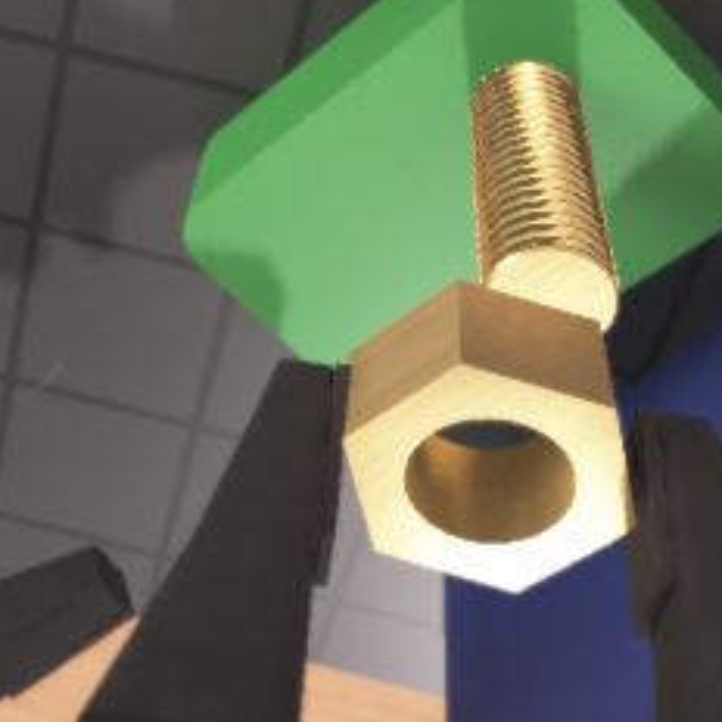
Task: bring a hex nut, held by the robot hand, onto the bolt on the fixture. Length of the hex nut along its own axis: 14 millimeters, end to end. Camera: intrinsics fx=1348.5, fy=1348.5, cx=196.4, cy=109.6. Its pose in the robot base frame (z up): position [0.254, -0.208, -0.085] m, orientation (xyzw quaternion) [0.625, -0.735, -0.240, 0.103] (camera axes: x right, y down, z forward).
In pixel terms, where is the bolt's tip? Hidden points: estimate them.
x=550, y=303

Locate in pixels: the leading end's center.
x=484, y=390

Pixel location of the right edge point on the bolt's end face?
x=615, y=299

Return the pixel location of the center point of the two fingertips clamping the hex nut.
x=485, y=412

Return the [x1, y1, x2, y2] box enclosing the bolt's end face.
[486, 251, 615, 352]

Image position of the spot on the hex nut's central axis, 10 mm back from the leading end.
x=488, y=457

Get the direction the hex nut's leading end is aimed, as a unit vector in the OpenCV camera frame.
[0.15, -0.48, 0.86]

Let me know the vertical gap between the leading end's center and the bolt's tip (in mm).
16.3

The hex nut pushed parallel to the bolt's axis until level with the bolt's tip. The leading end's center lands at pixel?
x=479, y=297

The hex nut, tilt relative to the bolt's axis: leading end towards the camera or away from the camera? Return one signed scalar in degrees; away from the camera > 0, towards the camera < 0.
0

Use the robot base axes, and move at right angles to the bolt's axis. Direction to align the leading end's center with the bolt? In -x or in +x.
-x

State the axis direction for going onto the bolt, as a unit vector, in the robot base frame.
[0.00, 0.00, -1.00]

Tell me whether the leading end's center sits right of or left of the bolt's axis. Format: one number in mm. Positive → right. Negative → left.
-7.9

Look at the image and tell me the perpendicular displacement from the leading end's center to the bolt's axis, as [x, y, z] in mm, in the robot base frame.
[-1.6, -7.8, 0.0]

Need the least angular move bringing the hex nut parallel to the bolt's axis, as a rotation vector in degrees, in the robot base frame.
[0, 0, 0]
